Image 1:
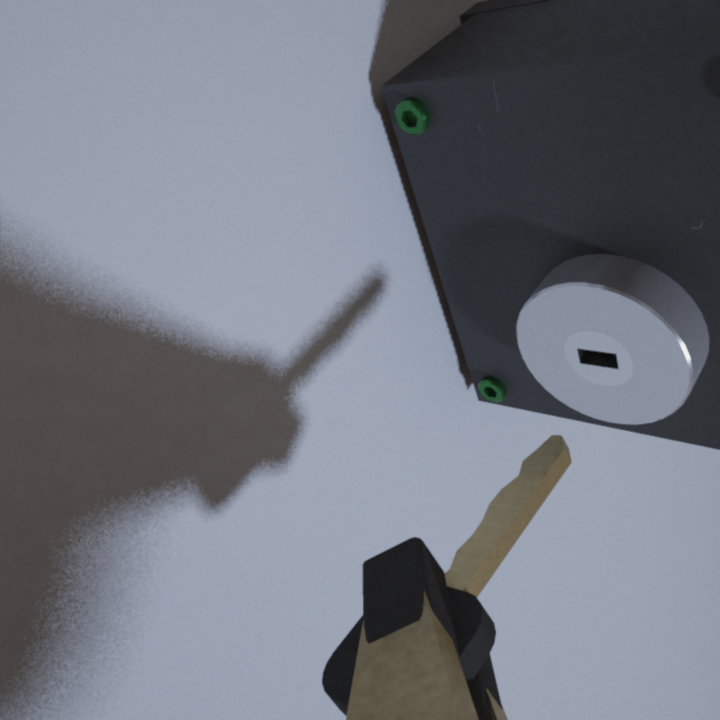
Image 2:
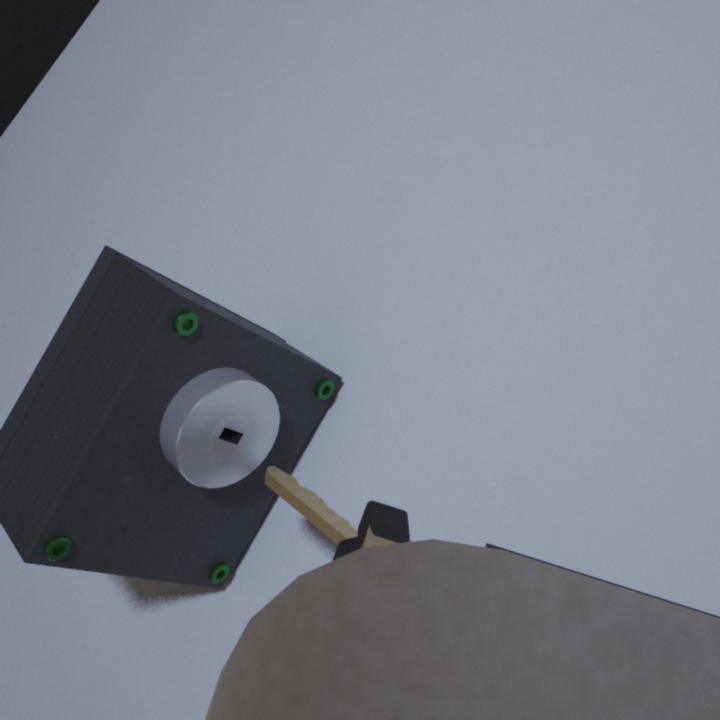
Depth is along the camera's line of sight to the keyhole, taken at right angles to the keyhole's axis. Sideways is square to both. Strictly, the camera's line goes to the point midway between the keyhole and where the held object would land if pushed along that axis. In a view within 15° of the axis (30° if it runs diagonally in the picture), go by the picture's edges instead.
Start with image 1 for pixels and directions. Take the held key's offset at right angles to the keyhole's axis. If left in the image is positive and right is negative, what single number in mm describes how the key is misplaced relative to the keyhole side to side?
-1.9 mm
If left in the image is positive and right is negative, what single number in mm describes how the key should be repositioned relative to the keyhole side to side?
+1.9 mm
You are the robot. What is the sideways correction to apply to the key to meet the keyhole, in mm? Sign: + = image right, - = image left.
-1.9 mm
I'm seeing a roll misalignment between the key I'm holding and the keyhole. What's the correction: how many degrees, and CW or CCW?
17° CW
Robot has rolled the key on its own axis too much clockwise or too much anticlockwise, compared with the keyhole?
anticlockwise
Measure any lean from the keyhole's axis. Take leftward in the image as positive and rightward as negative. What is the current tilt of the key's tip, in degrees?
-3°
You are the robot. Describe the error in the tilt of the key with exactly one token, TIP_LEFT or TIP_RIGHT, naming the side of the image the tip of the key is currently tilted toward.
TIP_RIGHT
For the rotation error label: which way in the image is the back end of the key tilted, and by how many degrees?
Left, 3°
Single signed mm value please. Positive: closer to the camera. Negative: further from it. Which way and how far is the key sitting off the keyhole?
1.1
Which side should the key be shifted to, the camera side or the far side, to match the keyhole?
The far side, 1.1 mm.
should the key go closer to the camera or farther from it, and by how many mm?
farther from the camera, 1.1 mm
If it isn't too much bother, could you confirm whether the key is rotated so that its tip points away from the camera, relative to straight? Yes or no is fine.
No
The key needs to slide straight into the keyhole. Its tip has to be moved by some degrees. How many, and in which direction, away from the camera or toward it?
2 degrees, away from the camera.
